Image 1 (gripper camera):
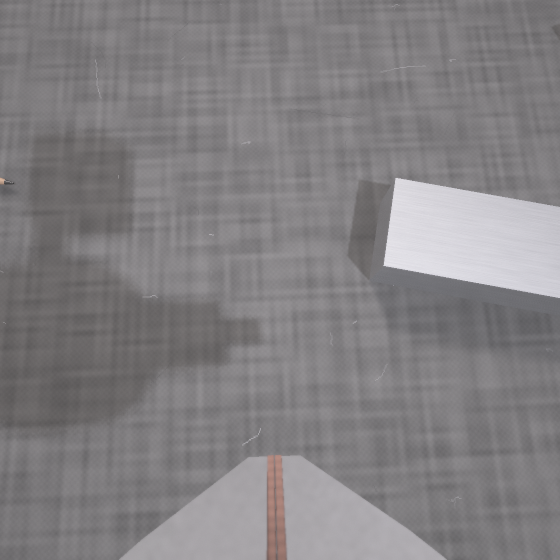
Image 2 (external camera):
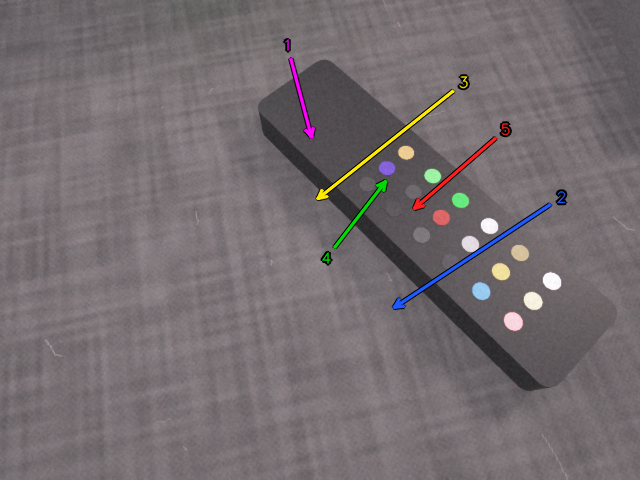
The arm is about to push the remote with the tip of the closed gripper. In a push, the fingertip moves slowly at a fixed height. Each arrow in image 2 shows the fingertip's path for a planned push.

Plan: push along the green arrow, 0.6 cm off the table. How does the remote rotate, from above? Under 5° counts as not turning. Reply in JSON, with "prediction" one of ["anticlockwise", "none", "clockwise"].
{"prediction": "clockwise"}
